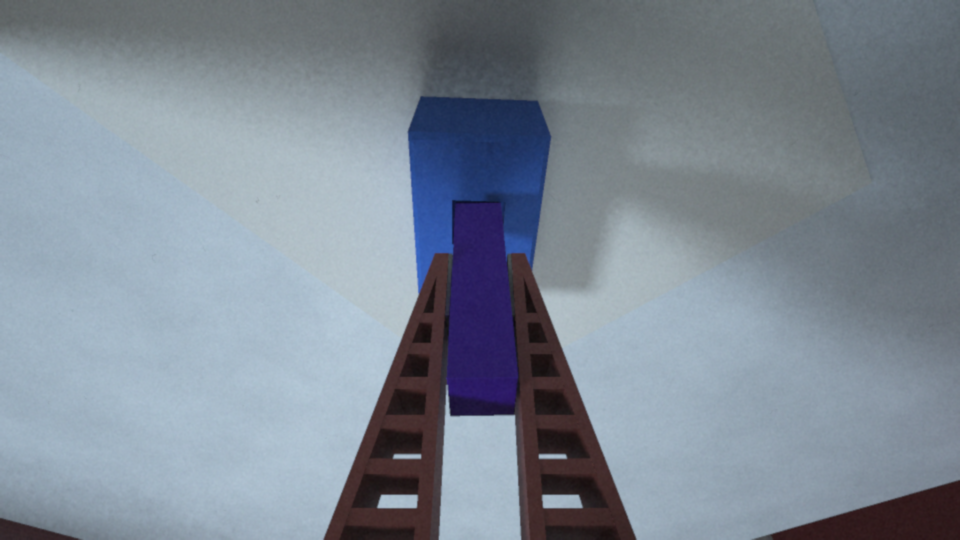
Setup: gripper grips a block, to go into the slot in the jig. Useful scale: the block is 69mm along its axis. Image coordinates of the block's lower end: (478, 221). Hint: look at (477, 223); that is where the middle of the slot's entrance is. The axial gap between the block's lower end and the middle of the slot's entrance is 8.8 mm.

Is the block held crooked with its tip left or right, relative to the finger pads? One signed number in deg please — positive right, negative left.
-1
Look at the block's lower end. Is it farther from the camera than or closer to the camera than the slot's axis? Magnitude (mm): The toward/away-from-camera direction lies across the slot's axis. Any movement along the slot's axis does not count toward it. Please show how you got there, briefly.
Tip at (478, 221), slot at (477, 223)
Gap along the axis ≈ 8.8 mm
Pushed straight in, it lands at (478, 208)
Its miss has a component of 14.9 px closer to the camera
Scale that way ≈ 2.39 px/mm
Offset = 14.9 / 2.39 = 6.2 mm
So: 6.2 mm closer
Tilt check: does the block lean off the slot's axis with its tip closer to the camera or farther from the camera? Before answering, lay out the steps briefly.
If it were straight, the block would be seen about 31° from end-on
It's seen about 34° from end-on
Its back end leans 34 - 31 = 3° farther from the camera, so its tip points closer to the camera
So: closer
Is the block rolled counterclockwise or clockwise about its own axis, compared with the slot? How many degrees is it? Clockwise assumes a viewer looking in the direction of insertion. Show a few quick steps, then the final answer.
Across its tip, its midline runs from (456, 221) to (500, 221)
Matched to the slot, that would run from (456, 221) to (500, 222)
So it's rolled about 2° counterclockwise
So: 2 degrees counterclockwise
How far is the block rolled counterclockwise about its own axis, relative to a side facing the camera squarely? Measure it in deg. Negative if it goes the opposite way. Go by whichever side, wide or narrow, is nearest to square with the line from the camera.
-1
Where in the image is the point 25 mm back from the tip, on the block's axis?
(479, 269)
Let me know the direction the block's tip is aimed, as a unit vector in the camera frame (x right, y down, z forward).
[-0.02, -0.65, 0.76]
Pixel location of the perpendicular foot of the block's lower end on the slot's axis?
(477, 237)
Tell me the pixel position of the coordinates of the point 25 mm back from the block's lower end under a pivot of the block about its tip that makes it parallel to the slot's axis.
(478, 265)
